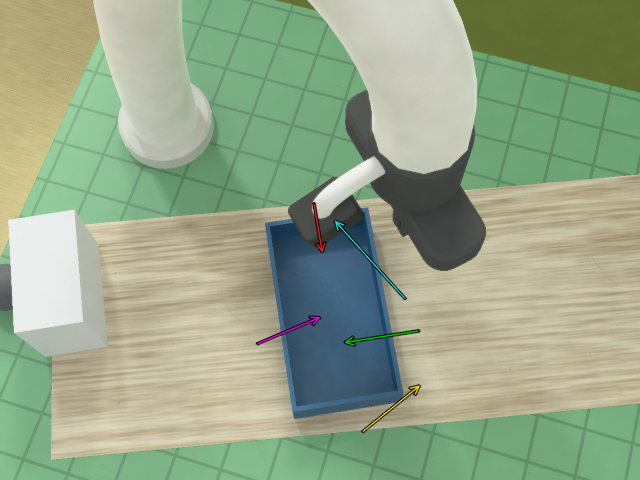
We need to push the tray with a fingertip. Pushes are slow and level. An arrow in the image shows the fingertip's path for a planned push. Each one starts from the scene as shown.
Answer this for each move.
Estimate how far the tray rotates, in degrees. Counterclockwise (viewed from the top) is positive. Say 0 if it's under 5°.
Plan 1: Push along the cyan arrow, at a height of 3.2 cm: 17
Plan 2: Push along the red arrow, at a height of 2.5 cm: 0
